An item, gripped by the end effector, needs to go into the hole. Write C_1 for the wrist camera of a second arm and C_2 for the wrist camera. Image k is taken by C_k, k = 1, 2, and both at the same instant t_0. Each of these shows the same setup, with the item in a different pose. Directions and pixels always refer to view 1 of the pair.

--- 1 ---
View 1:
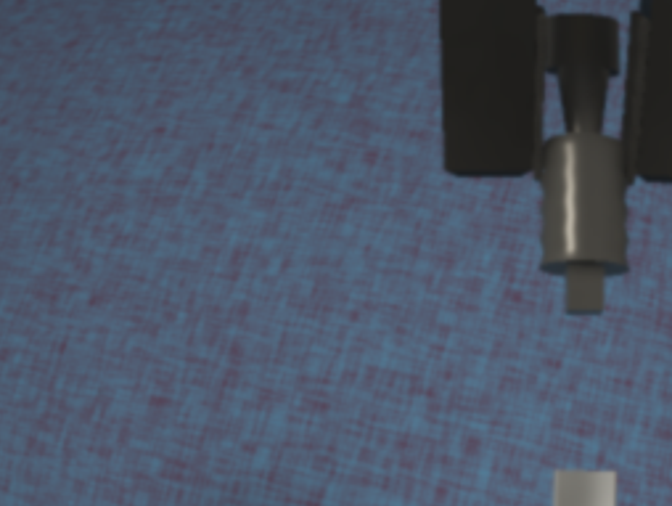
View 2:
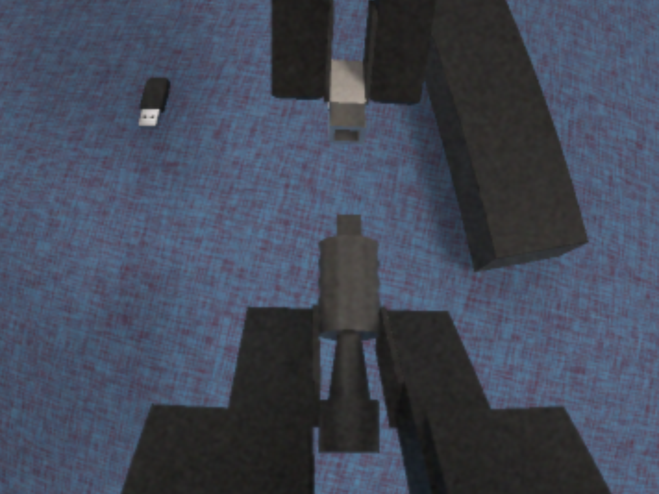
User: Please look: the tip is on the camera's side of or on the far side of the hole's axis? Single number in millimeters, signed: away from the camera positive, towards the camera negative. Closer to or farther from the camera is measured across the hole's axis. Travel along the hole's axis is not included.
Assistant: 0.0
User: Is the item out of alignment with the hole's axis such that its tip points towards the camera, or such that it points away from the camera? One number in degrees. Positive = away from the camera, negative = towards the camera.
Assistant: 0.0
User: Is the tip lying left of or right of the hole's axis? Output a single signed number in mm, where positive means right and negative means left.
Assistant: 0.0
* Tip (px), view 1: x=584, y=312

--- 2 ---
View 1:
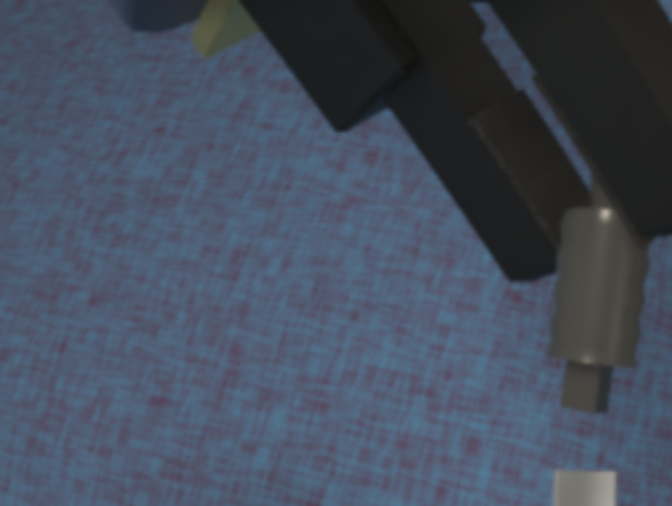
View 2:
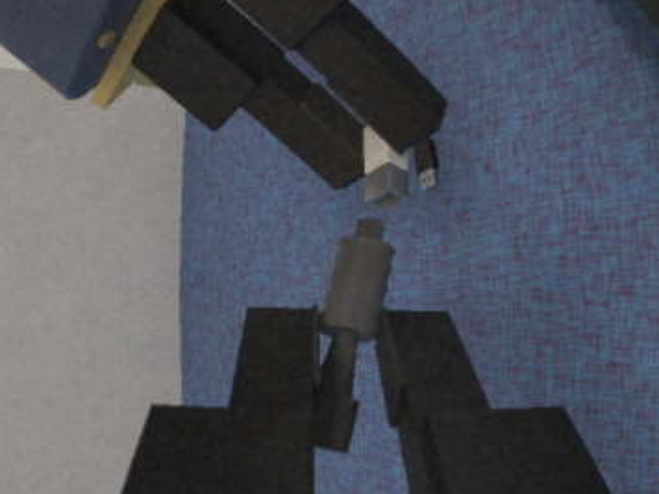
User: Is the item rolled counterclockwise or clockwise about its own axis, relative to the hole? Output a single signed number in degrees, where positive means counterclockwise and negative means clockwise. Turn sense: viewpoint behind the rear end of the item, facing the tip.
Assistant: -33.7
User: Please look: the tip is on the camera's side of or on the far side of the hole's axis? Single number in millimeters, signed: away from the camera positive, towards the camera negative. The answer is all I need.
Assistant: -5.7
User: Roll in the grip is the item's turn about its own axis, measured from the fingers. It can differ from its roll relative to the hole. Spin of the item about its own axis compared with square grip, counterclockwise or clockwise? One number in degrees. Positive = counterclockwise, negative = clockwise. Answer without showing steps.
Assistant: 21.5
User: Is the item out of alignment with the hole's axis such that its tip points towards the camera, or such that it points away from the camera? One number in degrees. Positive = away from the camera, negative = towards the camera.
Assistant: 9.7
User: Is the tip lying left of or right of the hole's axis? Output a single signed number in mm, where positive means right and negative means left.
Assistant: 0.0
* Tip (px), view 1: x=583, y=410

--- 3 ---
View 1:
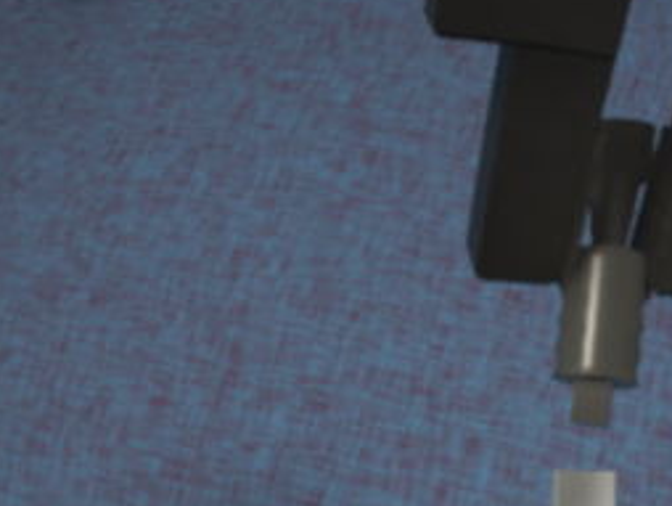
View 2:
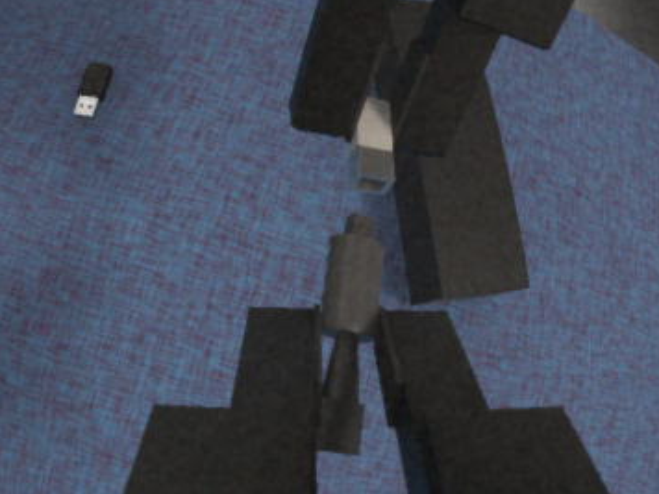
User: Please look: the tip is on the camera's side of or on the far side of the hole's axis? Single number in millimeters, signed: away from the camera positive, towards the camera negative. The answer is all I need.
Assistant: 4.0
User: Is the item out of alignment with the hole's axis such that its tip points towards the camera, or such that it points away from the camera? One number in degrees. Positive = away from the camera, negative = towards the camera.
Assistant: -3.7
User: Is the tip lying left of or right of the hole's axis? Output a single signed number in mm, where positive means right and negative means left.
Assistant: 0.9
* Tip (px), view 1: x=590, y=425

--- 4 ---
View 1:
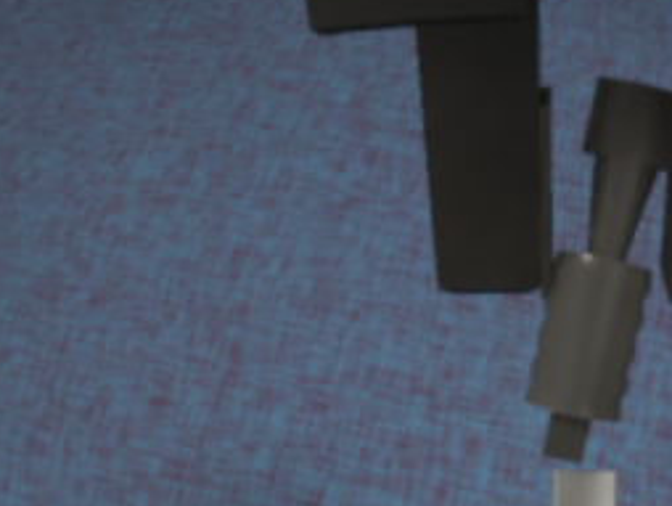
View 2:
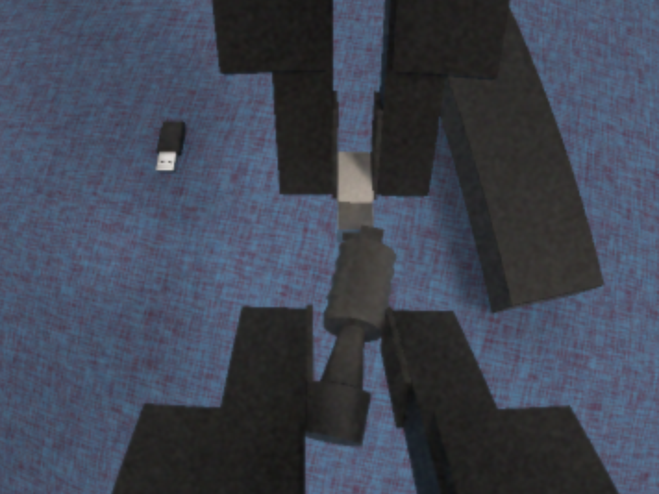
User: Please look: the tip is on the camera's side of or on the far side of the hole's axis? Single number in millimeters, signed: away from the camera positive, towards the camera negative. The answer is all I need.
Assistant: -6.7
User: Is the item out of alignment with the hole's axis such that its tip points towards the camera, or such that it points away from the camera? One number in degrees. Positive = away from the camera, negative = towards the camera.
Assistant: 13.9
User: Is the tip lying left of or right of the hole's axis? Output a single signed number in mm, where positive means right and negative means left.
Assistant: -3.1
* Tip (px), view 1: x=561, y=456
